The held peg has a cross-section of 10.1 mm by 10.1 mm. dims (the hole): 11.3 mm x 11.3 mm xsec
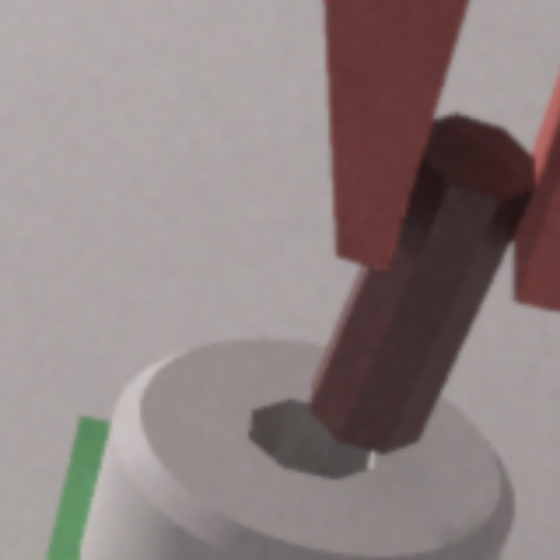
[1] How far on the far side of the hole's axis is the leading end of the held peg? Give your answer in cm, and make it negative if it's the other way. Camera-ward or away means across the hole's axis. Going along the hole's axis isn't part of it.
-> 0.0
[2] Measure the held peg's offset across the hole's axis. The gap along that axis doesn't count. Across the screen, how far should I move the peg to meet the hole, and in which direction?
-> 4 mm to the left
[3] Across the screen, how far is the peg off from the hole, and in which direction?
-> 4 mm to the right
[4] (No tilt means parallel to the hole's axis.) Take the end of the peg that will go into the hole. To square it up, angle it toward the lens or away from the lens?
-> Toward the lens
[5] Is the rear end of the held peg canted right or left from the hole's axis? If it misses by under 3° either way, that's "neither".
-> right
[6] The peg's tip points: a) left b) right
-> a
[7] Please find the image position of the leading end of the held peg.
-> (365, 410)
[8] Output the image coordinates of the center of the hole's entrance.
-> (313, 438)
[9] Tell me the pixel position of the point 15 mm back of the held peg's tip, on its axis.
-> (420, 286)
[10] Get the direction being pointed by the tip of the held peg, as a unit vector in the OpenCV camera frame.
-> [-0.37, 0.71, 0.60]
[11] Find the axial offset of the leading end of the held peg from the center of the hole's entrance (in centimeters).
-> 0.4
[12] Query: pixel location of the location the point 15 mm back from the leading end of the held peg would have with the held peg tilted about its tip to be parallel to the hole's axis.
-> (409, 266)
